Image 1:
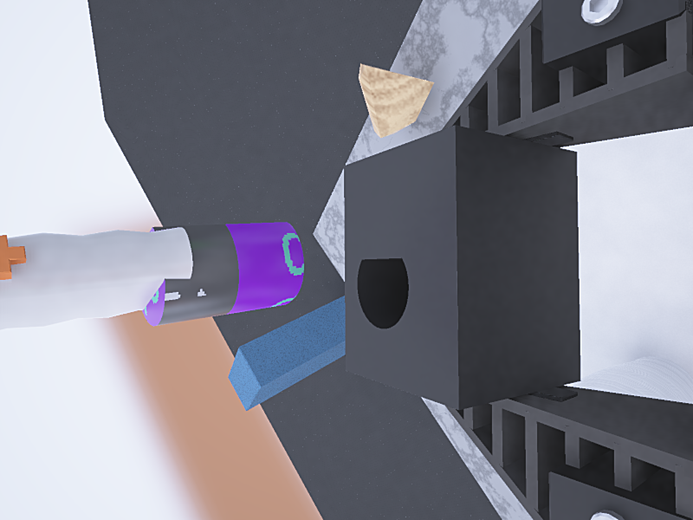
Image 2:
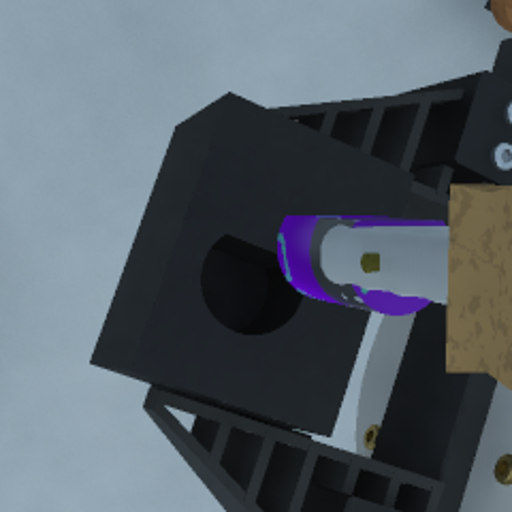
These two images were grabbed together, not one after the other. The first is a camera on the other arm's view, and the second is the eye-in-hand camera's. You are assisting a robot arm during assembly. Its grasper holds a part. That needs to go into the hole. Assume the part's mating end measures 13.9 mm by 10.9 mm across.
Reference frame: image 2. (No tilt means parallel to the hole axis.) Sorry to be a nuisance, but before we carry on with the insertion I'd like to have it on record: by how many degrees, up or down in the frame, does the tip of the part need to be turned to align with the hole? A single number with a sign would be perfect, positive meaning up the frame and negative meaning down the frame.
-7°
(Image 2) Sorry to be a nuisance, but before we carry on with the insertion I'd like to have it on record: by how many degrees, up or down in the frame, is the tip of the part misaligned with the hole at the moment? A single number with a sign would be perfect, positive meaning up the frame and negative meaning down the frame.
+7°
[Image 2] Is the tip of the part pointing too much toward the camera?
Yes
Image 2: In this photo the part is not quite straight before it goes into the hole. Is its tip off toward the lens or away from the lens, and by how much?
Toward the lens, 3°
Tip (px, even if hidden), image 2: (324, 245)
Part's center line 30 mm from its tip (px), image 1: (59, 281)
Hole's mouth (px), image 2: (253, 280)
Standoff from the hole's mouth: 20.6 mm
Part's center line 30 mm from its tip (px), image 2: (446, 261)
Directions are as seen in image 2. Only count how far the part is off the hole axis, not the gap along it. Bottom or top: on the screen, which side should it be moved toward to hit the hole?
bottom
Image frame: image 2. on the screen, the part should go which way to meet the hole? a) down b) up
a
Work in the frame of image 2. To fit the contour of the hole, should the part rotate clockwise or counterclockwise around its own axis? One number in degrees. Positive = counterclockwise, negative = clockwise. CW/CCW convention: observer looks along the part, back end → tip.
-22
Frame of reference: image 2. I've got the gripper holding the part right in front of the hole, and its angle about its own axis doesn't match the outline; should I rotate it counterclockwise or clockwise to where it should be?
Rotate it 22° clockwise.
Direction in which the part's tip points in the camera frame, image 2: [-0.48, -0.08, 0.87]
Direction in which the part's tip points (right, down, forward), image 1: [0.78, -0.08, 0.62]
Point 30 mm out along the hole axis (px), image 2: (331, 271)
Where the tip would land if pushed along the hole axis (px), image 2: (272, 254)
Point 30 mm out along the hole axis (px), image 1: (218, 291)
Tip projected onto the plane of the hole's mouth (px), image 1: (385, 260)
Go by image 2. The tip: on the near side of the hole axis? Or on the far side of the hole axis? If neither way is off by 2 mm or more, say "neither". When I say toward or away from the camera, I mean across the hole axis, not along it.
Far side
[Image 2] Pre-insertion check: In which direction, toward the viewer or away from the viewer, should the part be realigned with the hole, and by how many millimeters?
Toward the viewer, 3.4 mm
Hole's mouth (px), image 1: (380, 285)
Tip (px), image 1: (280, 260)
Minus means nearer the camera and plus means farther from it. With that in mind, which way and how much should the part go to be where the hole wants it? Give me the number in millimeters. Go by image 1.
+1.5 mm
